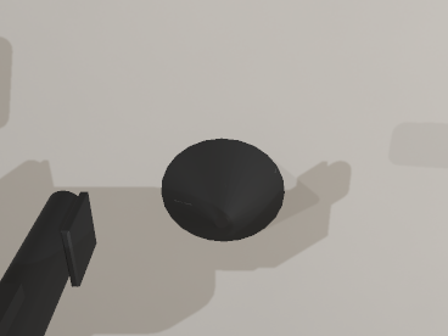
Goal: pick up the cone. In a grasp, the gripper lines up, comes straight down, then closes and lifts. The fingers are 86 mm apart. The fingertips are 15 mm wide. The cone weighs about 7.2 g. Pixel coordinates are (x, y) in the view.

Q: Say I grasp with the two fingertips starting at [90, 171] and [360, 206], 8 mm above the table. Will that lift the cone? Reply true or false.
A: false
